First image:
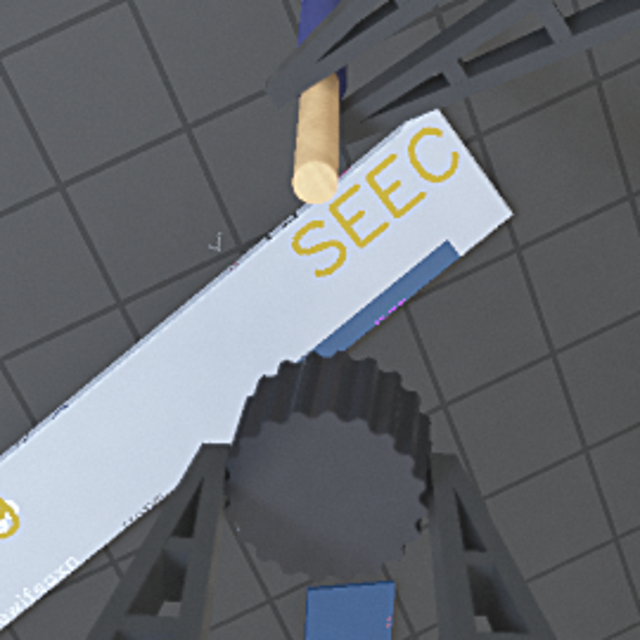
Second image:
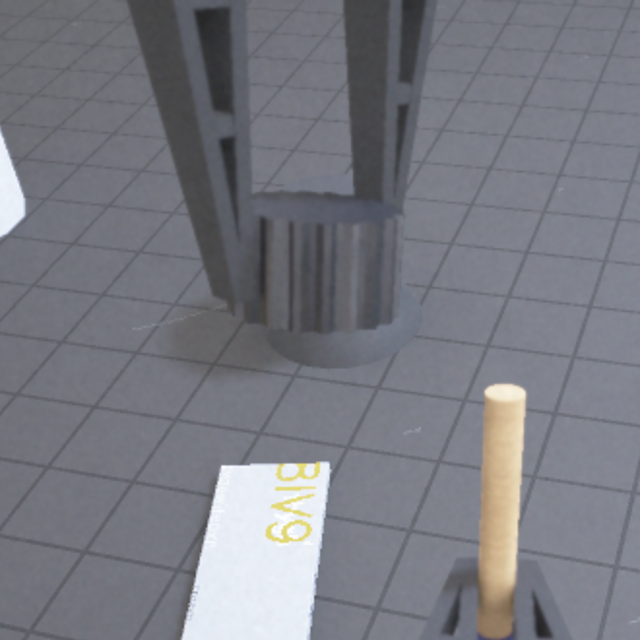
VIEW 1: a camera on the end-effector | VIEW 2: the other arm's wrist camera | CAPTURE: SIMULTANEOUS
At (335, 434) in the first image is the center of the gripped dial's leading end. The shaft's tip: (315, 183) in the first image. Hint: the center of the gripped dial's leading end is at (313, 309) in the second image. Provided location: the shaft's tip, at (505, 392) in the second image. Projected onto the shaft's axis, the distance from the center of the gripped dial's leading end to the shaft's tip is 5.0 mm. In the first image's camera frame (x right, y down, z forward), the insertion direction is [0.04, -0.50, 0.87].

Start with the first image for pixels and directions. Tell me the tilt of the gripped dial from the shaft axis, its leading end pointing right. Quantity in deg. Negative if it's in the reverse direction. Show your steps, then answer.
Leading end at (335, 434)
10 mm back along its center line: (326, 478)
If it were straight, that would be at (335, 478)
The difference has a component of 8.2 px left
At about 8.25 px/mm, that's 8.2 / 8.25 = 1.0 mm
Its rear end leans asin(1.0 / 10) = 6° that way, so its leading end points right
Answer: 6

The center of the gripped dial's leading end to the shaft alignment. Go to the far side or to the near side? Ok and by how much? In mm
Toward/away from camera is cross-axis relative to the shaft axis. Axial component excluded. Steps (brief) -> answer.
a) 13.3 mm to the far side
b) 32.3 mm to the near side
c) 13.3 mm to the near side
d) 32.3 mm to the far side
The first image: leading end at (335, 434), shaft at (315, 183)
The second image: leading end at (313, 309), shaft at (505, 392)
Let g be the gap along the axis, d the offset away from the first image's camera, and s the offset to the right in the first image
s ≈ 3.1 mm
In the first image it looks 31.7 mm out along the axis: 0.36 g + 0.93 d - 0.03 s = 31.7
In the second image it looks 10.9 mm out along the axis: 0.92 g + 0.23 d - 0.33 s = 10.9
Solving: g = 4.9 mm, d = 32.3 mm
Answer: b
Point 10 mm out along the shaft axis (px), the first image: (314, 216)
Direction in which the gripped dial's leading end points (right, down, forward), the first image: [0.14, -0.50, 0.86]
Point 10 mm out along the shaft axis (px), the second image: (508, 321)
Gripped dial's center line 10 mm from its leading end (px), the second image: (315, 239)
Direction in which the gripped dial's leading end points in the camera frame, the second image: [-0.07, 0.89, 0.44]
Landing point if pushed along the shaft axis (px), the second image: (315, 342)
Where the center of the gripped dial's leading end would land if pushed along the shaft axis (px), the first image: (335, 414)

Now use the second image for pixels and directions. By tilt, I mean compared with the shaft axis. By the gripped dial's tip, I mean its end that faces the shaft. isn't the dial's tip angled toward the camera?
yes

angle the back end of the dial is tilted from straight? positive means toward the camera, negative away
-4°

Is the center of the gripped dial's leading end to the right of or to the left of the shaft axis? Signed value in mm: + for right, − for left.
-26.6
